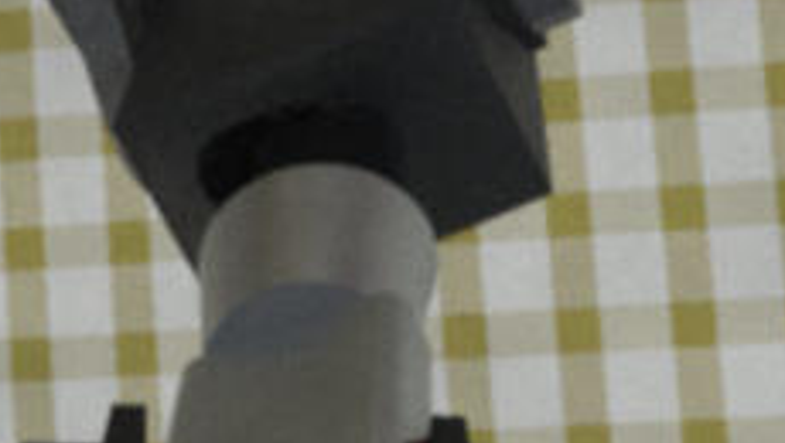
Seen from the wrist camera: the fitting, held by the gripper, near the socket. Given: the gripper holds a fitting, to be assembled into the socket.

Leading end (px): (331, 154)
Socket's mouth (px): (272, 159)
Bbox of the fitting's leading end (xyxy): [261, 104, 401, 203]
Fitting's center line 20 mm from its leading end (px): (317, 266)
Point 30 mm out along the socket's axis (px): (239, 337)
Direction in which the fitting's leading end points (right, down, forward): [0.04, -0.28, 0.96]
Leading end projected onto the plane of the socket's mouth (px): (332, 142)
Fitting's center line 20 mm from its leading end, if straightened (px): (318, 267)
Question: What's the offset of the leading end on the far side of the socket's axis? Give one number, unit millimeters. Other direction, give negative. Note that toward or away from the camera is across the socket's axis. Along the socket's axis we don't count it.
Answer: -3
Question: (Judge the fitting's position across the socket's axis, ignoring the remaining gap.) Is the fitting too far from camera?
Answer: No
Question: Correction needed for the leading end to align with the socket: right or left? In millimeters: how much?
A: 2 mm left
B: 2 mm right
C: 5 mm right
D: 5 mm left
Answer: D
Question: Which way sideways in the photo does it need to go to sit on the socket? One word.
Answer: left
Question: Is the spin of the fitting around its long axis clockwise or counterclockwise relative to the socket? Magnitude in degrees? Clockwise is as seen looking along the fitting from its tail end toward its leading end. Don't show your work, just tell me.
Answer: 3° clockwise
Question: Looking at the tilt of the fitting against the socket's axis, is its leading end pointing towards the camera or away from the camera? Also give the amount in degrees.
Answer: 0°
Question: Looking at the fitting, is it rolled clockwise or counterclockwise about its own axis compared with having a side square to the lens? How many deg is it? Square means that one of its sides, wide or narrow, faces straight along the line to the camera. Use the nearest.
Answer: 30° counterclockwise
